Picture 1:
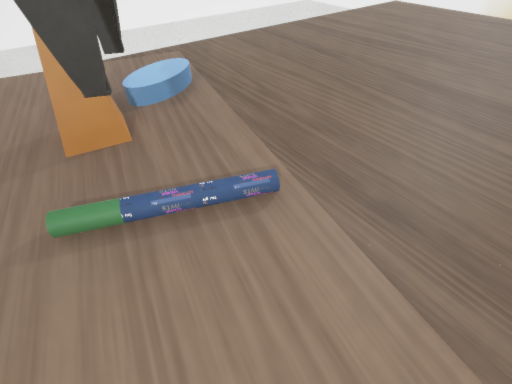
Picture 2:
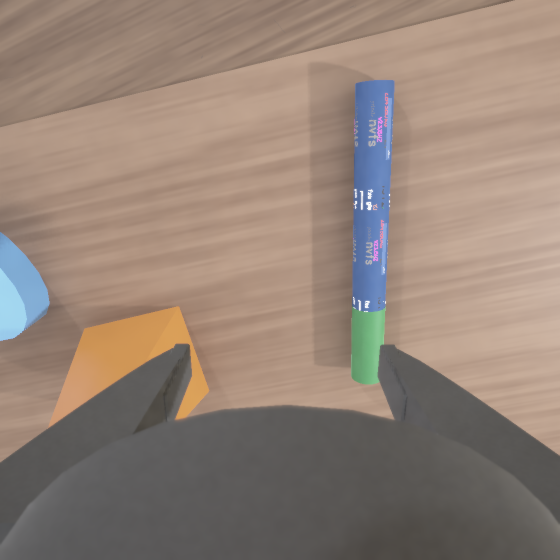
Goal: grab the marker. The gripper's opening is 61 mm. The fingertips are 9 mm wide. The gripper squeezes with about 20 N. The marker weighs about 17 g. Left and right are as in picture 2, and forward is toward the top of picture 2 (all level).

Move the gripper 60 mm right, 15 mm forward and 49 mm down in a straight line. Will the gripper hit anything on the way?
No.
